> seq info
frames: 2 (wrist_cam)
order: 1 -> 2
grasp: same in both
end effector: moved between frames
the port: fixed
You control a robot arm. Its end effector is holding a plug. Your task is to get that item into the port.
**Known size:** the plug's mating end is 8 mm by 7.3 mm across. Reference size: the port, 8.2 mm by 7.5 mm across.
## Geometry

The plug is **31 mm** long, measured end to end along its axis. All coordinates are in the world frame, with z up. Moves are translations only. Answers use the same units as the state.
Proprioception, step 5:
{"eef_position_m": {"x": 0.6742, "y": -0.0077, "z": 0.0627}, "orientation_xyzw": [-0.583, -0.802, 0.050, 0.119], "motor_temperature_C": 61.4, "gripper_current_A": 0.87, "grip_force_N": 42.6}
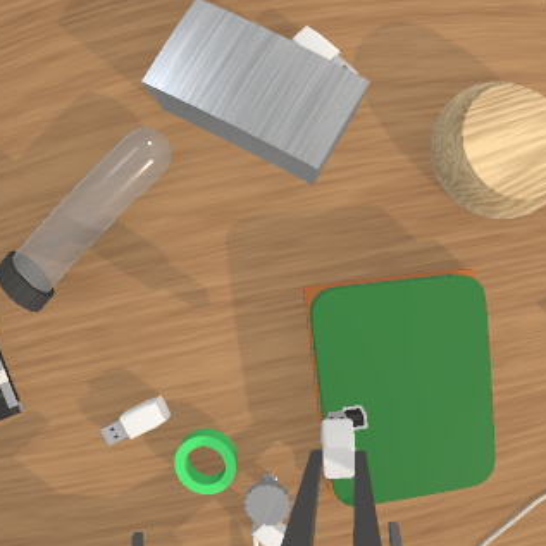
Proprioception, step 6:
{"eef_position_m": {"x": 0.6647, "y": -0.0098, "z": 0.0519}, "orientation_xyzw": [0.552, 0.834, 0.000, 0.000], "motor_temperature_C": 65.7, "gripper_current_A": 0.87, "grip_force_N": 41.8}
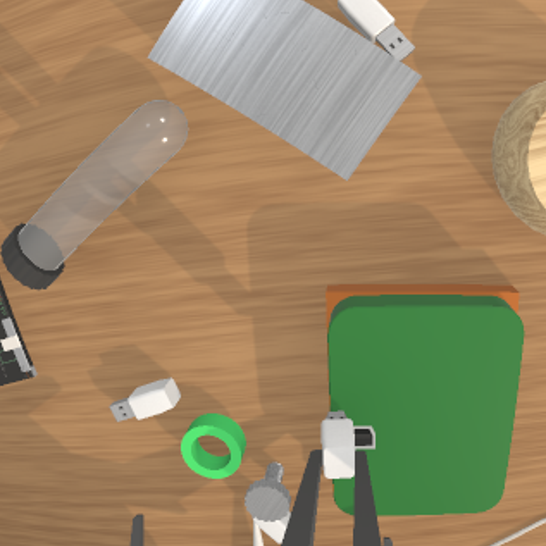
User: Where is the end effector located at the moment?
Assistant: {"x": 0.6647, "y": -0.0098, "z": 0.0519}

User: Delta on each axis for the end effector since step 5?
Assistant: {"x": -0.0095, "y": -0.0021, "z": -0.0108}

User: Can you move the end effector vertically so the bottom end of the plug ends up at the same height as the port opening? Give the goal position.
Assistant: {"x": 0.6647, "y": -0.0098, "z": 0.0499}

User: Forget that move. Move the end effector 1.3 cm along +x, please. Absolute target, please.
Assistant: {"x": 0.6777, "y": -0.0098, "z": 0.0519}
